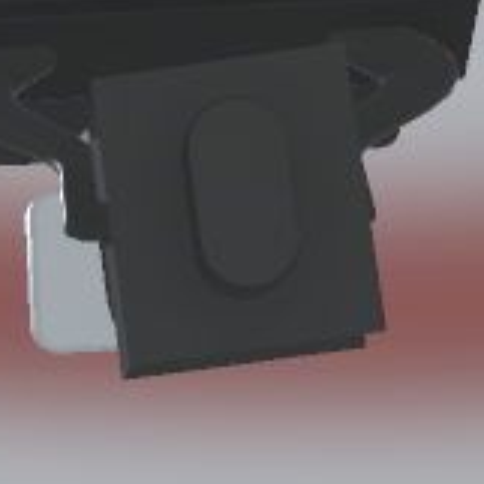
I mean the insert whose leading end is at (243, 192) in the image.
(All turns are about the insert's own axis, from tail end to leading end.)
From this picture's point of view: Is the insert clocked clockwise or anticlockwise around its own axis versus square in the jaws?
anticlockwise
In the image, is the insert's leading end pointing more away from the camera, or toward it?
toward
